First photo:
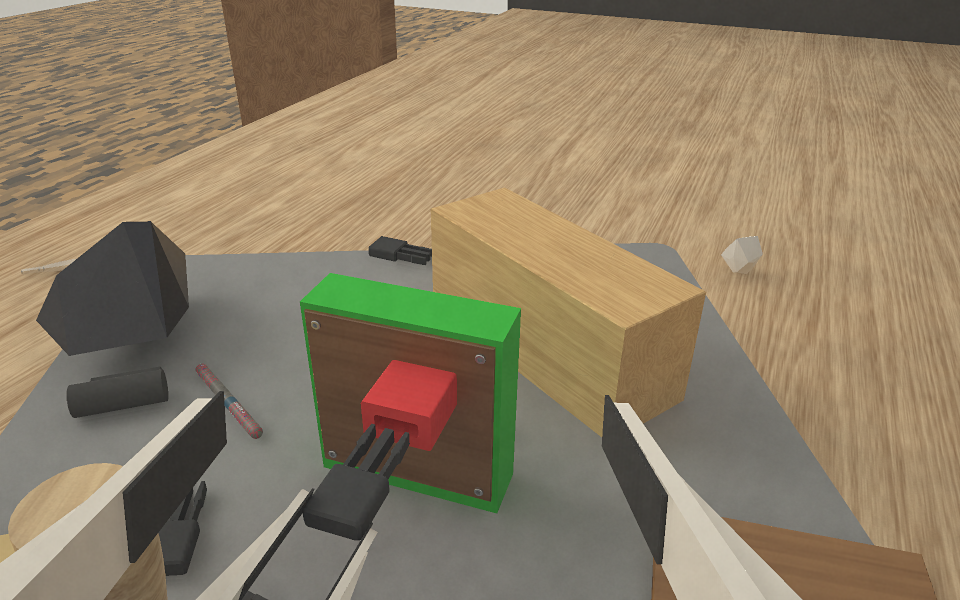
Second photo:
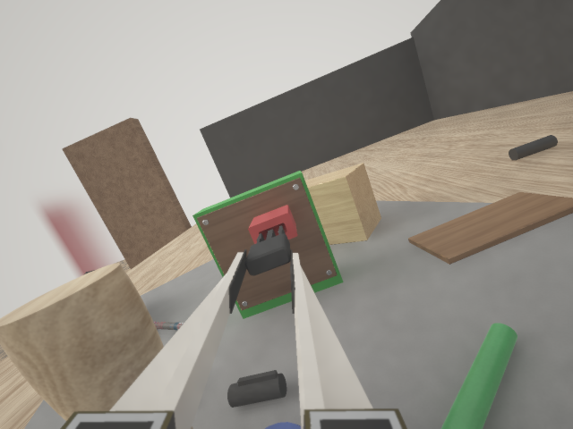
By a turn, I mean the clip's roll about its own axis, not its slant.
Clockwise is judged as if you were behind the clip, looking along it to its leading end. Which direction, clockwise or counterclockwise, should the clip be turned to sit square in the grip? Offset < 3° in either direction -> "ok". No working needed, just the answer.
clockwise
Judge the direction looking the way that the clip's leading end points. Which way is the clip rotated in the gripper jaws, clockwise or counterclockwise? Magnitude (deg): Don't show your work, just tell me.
22.5° counterclockwise
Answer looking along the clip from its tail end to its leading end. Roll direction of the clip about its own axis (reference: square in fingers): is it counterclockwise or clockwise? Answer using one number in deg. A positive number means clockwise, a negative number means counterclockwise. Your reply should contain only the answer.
-22.5
